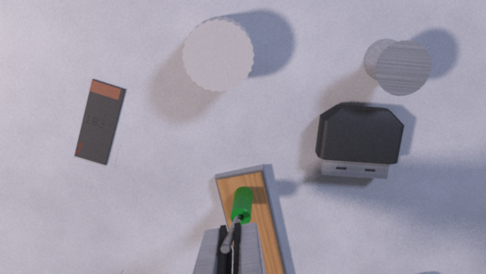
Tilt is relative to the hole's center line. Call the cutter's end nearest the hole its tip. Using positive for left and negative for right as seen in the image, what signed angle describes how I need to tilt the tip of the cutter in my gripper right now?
3°
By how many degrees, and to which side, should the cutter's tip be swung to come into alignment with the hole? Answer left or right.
3 degrees, left
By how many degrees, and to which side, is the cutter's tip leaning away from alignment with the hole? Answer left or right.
3 degrees, right
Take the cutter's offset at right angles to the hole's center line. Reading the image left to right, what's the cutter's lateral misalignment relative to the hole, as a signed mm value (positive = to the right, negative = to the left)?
-1.0 mm
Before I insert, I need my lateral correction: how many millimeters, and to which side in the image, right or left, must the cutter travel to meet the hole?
1.0 mm, right
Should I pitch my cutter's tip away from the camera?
No.
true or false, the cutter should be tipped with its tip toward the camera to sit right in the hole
true
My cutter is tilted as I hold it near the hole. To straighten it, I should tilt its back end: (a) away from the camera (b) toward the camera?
a
